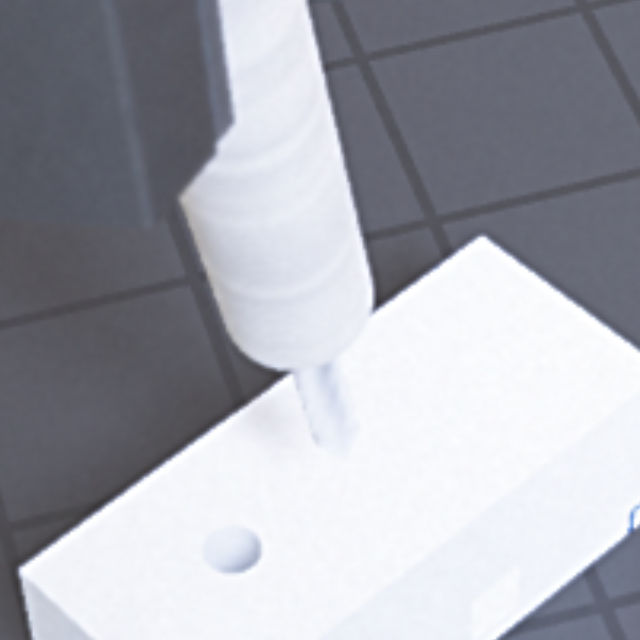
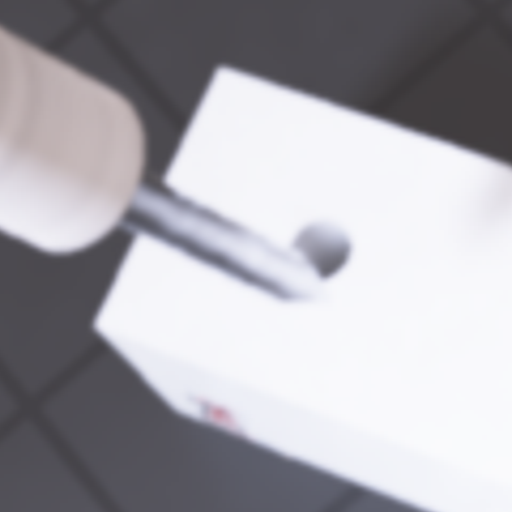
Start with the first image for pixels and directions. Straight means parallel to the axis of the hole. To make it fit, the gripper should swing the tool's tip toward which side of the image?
Left
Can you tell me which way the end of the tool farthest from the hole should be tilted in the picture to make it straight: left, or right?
Right
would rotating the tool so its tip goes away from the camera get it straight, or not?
no
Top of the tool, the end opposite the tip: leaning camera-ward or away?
Camera-ward
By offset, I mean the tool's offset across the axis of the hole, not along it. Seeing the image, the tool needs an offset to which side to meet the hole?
The left
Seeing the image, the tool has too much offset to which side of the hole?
The right
